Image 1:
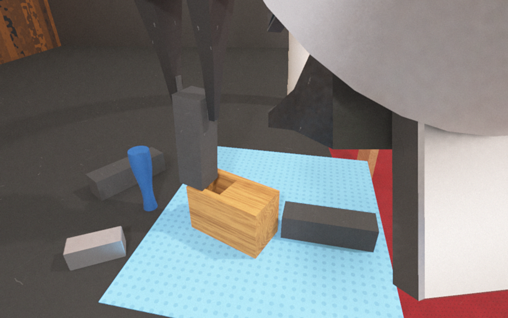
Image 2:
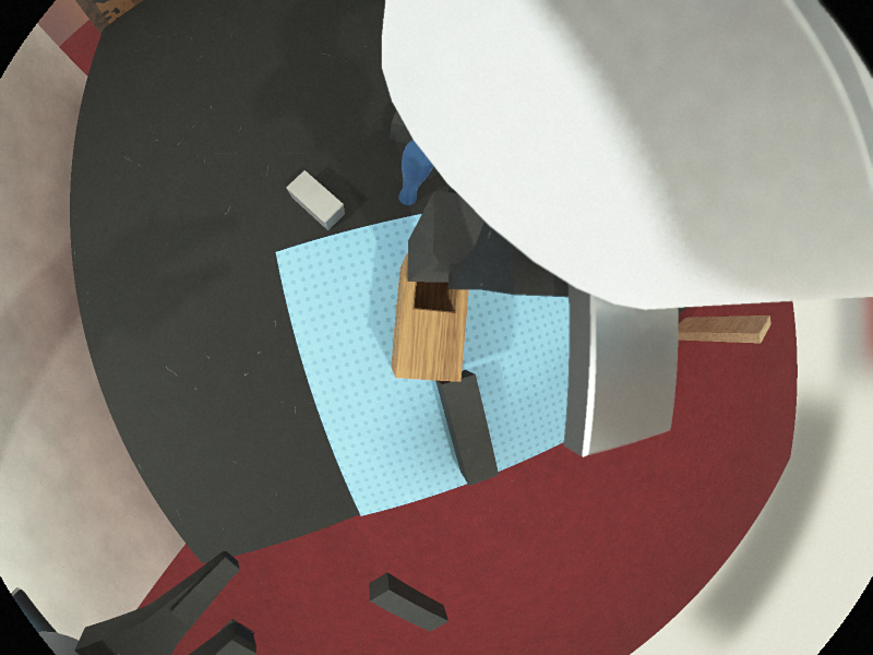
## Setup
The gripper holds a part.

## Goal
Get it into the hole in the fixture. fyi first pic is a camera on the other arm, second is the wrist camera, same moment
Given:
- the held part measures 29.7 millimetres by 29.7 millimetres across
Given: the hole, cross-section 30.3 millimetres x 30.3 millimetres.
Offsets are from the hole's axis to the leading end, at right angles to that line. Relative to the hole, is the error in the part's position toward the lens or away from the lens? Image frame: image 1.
Away from the lens
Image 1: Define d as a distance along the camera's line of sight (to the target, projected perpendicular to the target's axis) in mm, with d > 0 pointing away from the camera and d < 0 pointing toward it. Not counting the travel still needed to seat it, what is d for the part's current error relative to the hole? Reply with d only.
7.0
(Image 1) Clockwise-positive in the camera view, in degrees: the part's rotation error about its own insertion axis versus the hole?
-5°
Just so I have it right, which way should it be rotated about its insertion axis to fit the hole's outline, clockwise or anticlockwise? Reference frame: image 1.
Clockwise
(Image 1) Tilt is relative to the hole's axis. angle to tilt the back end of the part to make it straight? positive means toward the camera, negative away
-3°
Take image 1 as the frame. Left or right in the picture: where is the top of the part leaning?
Right
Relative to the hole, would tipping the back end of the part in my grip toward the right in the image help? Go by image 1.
No
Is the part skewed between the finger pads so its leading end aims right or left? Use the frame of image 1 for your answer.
Left
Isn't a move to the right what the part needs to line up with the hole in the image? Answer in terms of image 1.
Yes
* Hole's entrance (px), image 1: [217, 182]
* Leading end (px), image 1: [199, 179]
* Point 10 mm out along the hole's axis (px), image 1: [216, 174]
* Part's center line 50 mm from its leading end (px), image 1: [197, 140]
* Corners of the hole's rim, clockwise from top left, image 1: [197, 184], [215, 172], [236, 180], [219, 193]
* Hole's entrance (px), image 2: [437, 289]
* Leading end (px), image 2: [428, 261]
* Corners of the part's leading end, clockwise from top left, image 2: [408, 240], [448, 242], [448, 282], [407, 281]
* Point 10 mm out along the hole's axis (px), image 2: [439, 287]
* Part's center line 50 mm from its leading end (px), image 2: [443, 249]
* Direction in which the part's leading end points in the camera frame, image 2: [-0.19, -0.07, 0.98]
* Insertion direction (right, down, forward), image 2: [-0.20, 0.00, 0.98]
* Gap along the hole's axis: 1.2 mm
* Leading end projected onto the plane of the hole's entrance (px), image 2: [428, 261]
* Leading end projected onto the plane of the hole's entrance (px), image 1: [199, 180]
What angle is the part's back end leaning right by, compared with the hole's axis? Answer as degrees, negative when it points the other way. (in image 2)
0
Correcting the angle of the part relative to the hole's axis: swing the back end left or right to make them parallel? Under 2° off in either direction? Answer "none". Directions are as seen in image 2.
none
